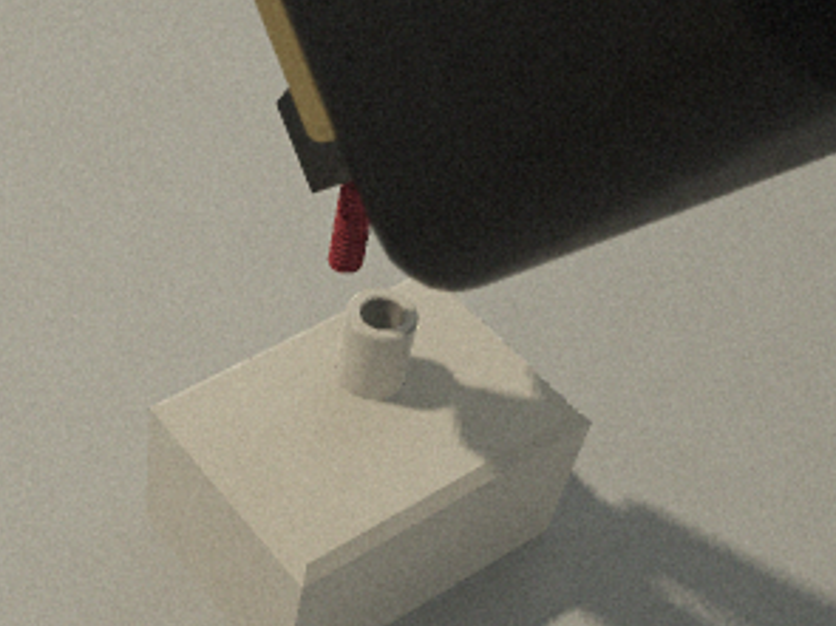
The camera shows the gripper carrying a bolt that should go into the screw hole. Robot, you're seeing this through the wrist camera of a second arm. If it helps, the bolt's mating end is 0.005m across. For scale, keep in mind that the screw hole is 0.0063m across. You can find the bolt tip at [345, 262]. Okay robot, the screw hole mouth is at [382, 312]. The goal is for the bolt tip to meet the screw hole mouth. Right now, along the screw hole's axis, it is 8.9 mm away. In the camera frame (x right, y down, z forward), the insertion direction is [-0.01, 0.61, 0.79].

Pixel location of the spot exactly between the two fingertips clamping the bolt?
[361, 125]
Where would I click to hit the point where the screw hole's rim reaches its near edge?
[379, 328]
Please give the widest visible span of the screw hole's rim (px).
44
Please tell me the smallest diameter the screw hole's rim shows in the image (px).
32
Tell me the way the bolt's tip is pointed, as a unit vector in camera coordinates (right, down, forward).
[-0.01, 0.61, 0.79]
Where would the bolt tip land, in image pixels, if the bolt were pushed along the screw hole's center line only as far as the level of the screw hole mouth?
[337, 307]
